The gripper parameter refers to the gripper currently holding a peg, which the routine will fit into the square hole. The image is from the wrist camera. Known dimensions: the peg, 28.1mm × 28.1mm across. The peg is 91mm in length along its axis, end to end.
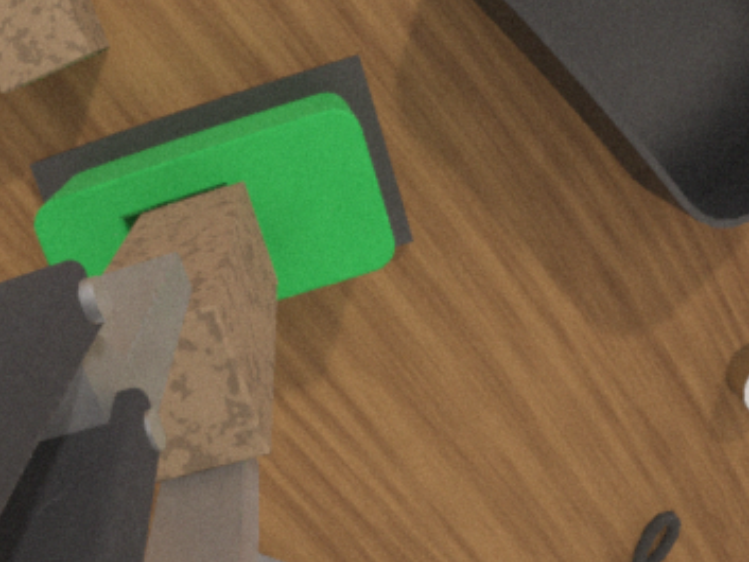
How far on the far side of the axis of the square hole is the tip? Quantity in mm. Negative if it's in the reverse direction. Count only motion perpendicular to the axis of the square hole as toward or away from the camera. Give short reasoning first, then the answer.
Tip at [210, 246], square hole at [190, 252]
Gap along the axis ≈ 1.6 mm
Pushed straight in, it lands at [210, 244]
Its miss has a component of 13.5 px nearer to the camera
Scale that way ≈ 3.6 px/mm
Offset = 13.5 / 3.6 = 3.8 mm
Final answer: -3.8
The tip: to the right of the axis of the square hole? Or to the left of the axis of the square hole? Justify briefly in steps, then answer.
Tip at [210, 246], square hole at [190, 252]
Gap along the axis ≈ 1.6 mm
Pushed straight in, it lands at [210, 244]
Its miss has a component of 17.2 px to the right
Scale that way ≈ 3.77 px/mm
Offset = 17.2 / 3.77 = 4.6 mm
Final answer: Right
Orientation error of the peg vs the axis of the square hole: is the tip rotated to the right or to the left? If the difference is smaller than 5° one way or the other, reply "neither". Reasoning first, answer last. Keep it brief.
Tip at [210, 246]
50 mm back along its center line: [189, 315]
If it were straight, that would be at [192, 315]
The difference has a component of 3.0 px to the left
At about 4.82 px/mm, that's 3.0 / 4.82 = 0.6 mm
Its tail end leans asin(0.6 / 50) = 1° that way, so its tip points to the right
Final answer: neither
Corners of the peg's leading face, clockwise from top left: [145, 214], [242, 184], [273, 277], [180, 305]
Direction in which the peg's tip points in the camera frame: [0.02, -0.33, 0.94]
